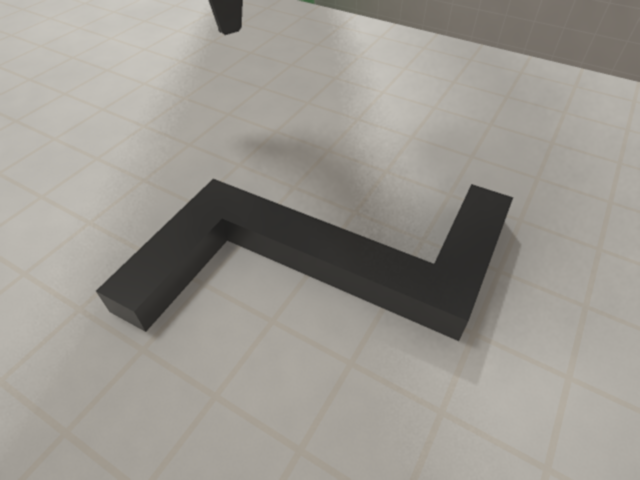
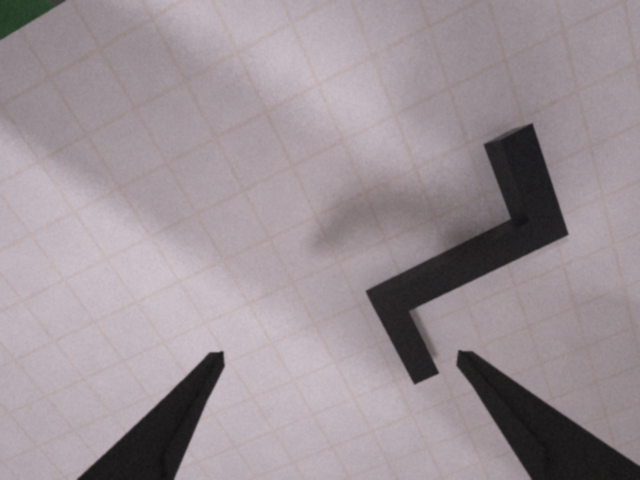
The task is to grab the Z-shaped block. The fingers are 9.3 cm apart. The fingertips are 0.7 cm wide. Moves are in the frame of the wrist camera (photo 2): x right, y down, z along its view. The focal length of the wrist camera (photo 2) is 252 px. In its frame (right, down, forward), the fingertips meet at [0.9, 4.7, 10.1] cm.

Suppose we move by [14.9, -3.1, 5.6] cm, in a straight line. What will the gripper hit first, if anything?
Nothing

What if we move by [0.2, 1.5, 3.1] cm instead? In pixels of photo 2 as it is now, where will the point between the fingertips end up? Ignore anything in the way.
[339, 359]

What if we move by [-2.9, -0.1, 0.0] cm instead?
[268, 356]

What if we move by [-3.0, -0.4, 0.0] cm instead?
[266, 349]

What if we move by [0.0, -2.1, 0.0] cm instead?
[341, 305]

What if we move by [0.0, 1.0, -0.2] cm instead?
[341, 387]

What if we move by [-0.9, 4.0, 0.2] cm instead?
[319, 454]
